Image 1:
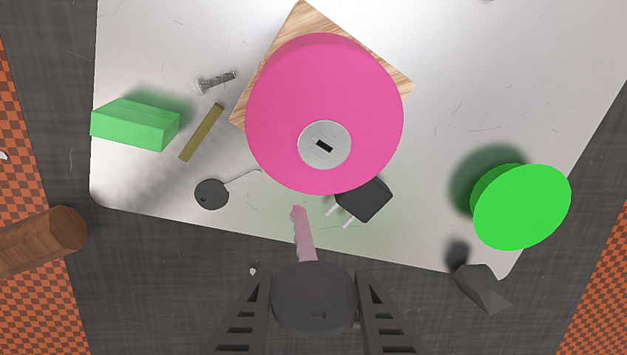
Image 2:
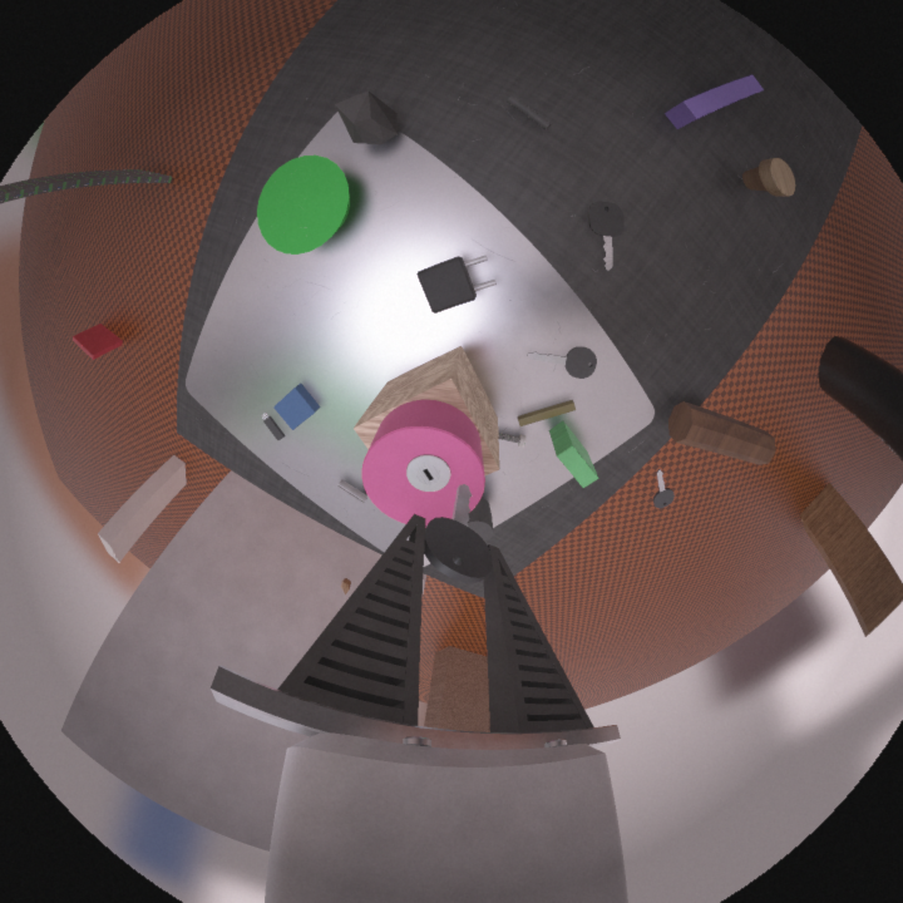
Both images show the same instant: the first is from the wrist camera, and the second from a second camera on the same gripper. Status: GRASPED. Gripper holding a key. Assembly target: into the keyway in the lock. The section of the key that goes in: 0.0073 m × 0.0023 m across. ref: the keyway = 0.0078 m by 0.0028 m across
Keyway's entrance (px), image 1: x=324, y=146
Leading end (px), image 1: x=295, y=206
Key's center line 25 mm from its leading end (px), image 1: x=304, y=250
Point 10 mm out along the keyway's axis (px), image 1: x=325, y=155
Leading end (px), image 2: x=465, y=487
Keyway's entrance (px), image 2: x=428, y=474
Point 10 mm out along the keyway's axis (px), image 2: x=426, y=485
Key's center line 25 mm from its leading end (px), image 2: x=461, y=517
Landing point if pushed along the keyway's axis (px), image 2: x=464, y=461
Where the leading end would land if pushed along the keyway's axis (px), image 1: x=296, y=180
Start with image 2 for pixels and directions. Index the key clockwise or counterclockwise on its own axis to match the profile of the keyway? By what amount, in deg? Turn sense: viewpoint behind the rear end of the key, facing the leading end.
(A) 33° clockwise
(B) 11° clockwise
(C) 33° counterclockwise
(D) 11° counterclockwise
A
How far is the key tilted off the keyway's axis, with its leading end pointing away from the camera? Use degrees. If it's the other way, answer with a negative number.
8
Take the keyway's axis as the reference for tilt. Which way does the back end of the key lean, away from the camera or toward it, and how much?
Toward the camera, 8 degrees.
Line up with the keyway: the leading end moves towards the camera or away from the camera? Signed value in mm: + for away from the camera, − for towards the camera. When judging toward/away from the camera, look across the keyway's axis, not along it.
10.0
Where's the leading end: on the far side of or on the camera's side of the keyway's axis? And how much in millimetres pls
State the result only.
10.0 mm to the camera's side
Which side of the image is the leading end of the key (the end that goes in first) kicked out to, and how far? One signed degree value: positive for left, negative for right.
-5°
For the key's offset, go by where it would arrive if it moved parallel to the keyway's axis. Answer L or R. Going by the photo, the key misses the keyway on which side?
R
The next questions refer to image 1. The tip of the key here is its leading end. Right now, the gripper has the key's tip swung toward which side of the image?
Left
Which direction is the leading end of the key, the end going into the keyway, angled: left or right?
left
